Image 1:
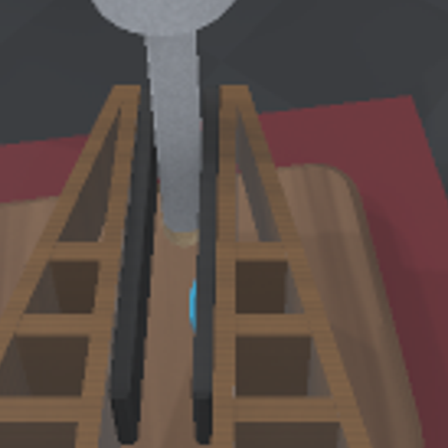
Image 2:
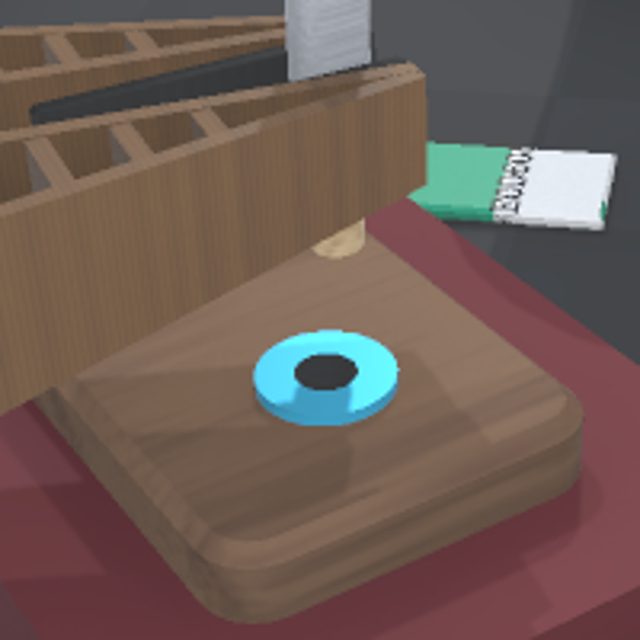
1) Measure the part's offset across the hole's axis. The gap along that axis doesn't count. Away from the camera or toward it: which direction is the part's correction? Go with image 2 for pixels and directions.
Toward the camera.
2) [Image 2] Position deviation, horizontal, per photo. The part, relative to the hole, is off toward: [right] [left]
Right
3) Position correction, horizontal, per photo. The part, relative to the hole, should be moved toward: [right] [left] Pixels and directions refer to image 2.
Left
